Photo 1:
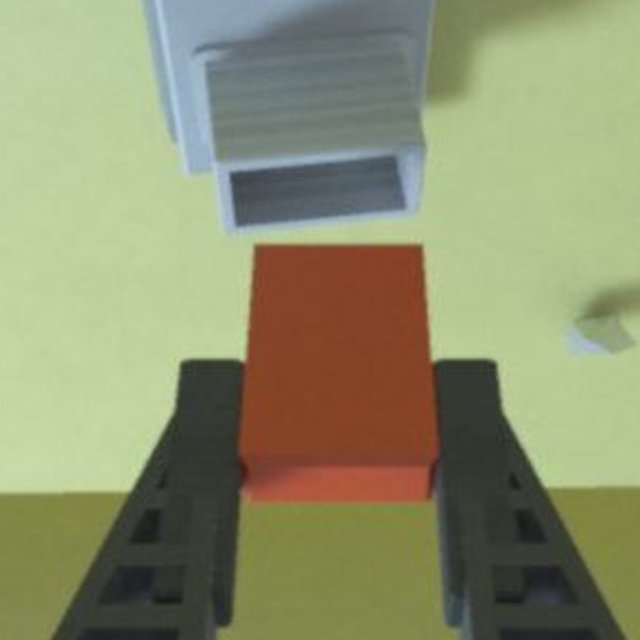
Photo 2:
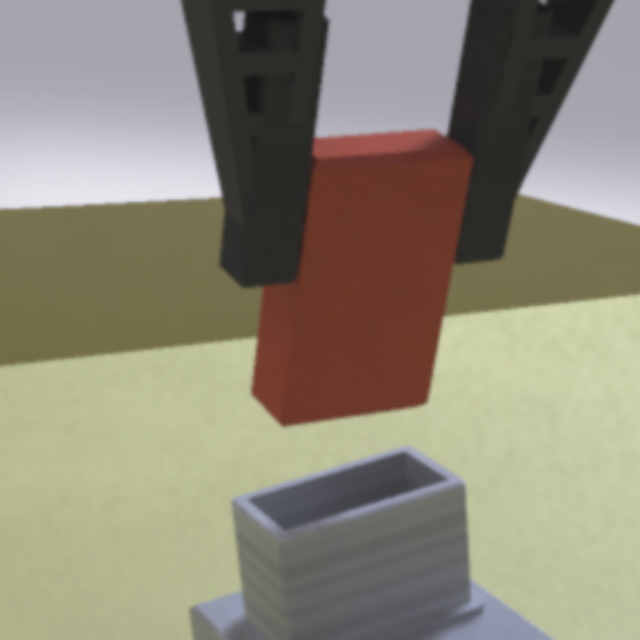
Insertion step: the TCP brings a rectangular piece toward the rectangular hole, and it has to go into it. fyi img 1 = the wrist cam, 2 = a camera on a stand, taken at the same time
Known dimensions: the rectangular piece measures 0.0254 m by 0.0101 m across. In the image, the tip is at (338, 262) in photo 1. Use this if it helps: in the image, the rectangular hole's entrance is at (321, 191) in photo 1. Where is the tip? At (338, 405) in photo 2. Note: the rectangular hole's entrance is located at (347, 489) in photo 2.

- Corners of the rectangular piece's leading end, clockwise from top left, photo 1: (262, 243), (414, 243), (411, 280), (265, 280)
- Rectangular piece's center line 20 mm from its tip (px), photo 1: (338, 359)
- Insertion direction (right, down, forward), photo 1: [-0.14, -0.87, 0.47]
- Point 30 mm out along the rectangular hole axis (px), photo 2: (331, 310)
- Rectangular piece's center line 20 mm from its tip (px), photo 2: (356, 286)
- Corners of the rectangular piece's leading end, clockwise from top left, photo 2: (260, 403), (390, 385), (415, 407), (282, 427)
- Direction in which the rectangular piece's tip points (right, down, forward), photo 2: [-0.07, 0.84, 0.53]
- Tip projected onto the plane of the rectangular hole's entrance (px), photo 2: (345, 492)
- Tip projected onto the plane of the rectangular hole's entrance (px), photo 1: (325, 188)
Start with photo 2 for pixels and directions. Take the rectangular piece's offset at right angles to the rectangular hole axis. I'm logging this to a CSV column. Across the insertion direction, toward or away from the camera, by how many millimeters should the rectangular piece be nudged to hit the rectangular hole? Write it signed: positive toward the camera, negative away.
-0.9
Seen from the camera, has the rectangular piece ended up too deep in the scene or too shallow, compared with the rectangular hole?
Too shallow
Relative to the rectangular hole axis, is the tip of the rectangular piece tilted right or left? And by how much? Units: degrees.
11.8° left
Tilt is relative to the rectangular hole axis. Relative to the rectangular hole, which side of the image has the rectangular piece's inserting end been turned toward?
Left
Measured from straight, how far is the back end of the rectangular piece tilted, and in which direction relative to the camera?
5.6°, toward the camera
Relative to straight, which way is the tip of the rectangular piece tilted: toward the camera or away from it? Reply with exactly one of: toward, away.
away
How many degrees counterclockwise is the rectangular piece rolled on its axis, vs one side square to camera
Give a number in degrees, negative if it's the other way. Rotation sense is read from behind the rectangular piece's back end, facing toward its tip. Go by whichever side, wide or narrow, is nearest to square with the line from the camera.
32.3
